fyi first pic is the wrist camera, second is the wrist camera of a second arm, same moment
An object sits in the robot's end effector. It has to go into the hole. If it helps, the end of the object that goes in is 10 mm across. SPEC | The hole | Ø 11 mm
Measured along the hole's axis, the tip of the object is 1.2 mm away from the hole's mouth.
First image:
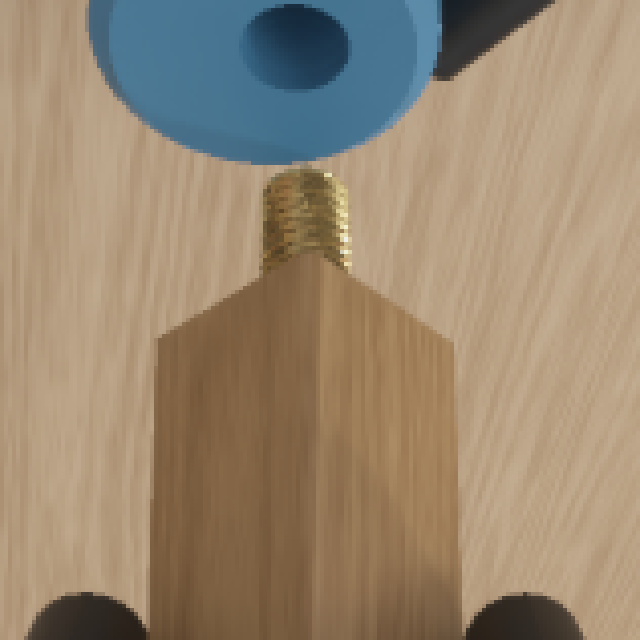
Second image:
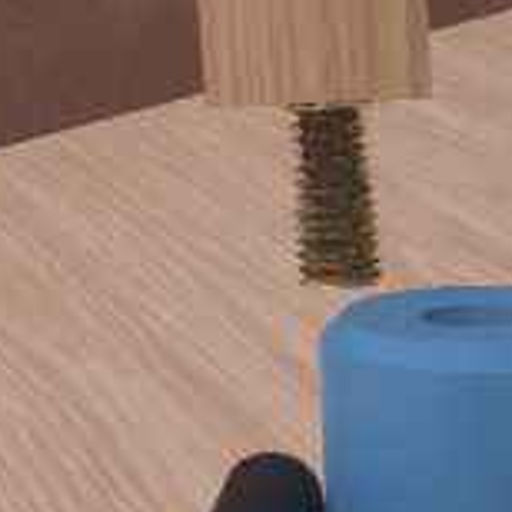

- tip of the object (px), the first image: (305, 195)
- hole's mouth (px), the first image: (295, 49)
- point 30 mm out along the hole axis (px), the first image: (287, 279)
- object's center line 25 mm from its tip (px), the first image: (305, 382)
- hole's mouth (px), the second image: (471, 315)
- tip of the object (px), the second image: (341, 283)
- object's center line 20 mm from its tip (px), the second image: (328, 106)
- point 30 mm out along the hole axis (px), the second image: (470, 18)
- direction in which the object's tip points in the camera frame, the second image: [0.05, 0.98, 0.21]
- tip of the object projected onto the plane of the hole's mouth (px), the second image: (341, 294)
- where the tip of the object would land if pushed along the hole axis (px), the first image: (305, 187)
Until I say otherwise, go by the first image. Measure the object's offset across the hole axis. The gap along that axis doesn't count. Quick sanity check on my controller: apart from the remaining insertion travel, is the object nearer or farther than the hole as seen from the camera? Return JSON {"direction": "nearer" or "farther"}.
{"direction": "farther"}
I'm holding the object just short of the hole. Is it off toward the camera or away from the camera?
It's off away from the camera.
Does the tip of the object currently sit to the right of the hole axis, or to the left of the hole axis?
right
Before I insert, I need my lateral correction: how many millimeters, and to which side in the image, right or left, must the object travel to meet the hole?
2 mm, left
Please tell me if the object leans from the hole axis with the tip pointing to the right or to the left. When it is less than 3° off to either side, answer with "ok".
ok
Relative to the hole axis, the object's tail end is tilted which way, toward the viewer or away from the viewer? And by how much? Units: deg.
away, 3°
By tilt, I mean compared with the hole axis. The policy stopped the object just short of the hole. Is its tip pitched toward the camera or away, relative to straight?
Its tip is pitched toward the camera.
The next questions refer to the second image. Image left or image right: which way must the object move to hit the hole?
Image right
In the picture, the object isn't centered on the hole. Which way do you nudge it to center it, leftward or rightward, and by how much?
Rightward, 14 mm
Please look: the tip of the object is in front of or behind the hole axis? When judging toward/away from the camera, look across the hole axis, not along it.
behind
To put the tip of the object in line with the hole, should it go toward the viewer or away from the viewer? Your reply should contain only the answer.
toward
